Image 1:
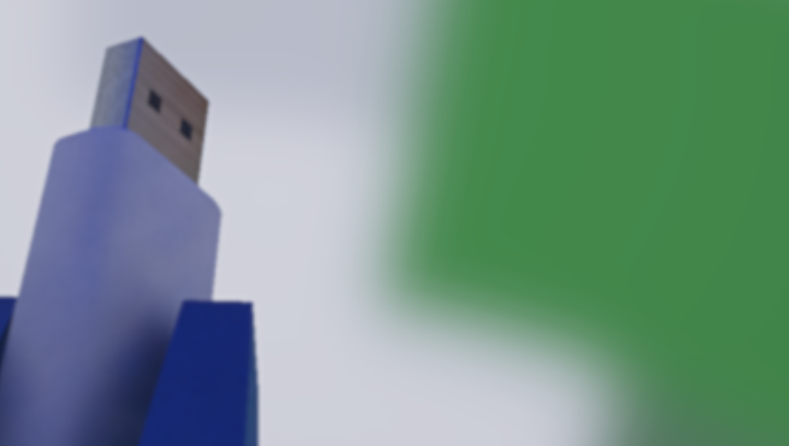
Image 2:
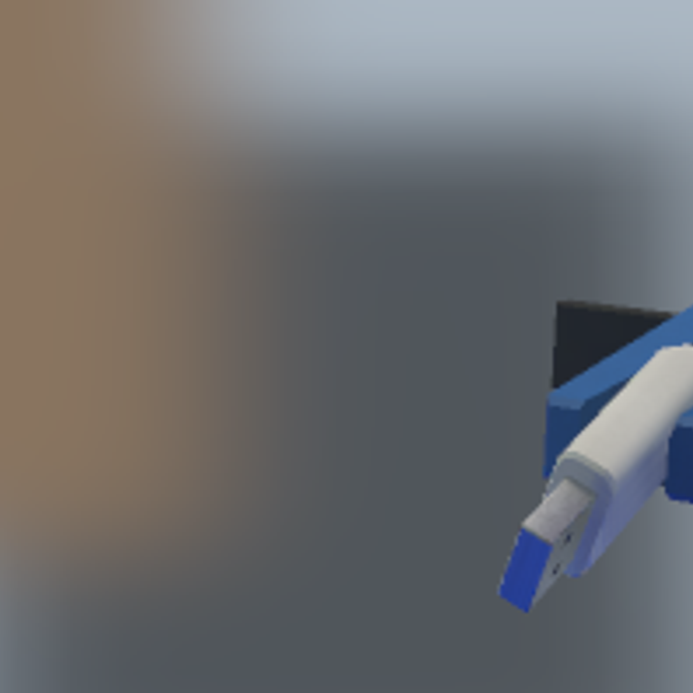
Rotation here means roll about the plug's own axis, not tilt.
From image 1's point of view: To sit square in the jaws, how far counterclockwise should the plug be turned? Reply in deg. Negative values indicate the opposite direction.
-26.2

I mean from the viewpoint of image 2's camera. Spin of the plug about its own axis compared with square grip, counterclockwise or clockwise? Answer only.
clockwise

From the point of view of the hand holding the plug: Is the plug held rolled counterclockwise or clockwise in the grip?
counterclockwise
